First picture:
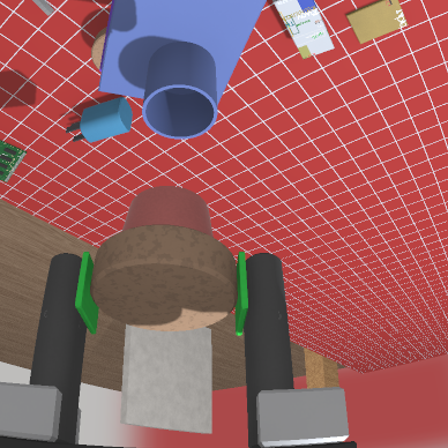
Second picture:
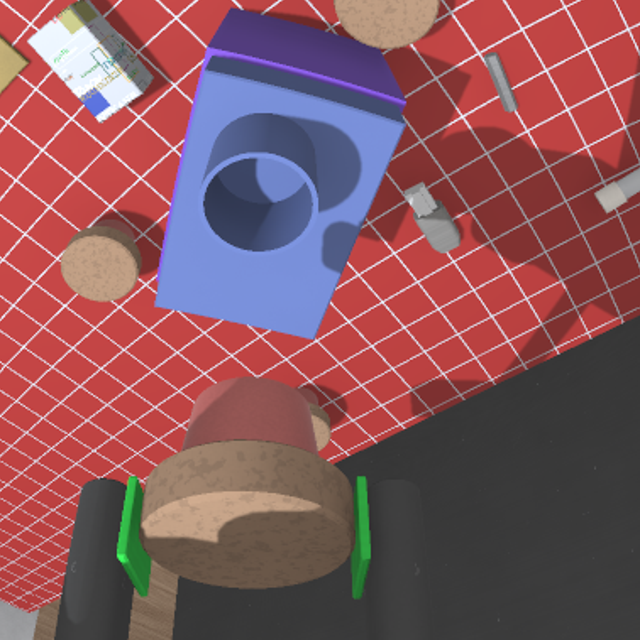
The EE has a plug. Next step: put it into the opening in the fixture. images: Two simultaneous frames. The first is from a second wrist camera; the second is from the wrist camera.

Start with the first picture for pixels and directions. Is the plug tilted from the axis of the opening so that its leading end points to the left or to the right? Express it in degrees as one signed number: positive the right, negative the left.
1.0
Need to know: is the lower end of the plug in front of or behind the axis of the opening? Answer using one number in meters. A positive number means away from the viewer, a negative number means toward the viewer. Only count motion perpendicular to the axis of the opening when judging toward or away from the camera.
-0.0172
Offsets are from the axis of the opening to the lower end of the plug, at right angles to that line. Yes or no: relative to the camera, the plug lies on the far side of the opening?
No
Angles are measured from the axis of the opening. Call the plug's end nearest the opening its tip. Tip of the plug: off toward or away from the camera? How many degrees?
Away, 6.0°
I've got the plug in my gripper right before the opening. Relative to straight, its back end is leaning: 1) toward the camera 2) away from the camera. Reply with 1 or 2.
1
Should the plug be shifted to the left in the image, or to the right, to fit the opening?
It should be shifted to the right.
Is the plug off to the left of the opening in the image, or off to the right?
It's off to the left.
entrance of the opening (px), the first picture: [179, 113]
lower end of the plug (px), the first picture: [169, 213]
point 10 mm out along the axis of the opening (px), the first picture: [179, 128]
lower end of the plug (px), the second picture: [251, 415]
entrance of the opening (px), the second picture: [257, 206]
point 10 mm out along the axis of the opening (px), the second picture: [256, 222]
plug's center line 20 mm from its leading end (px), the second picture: [248, 491]
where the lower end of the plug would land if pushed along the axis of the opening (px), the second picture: [263, 255]
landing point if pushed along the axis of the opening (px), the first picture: [176, 84]
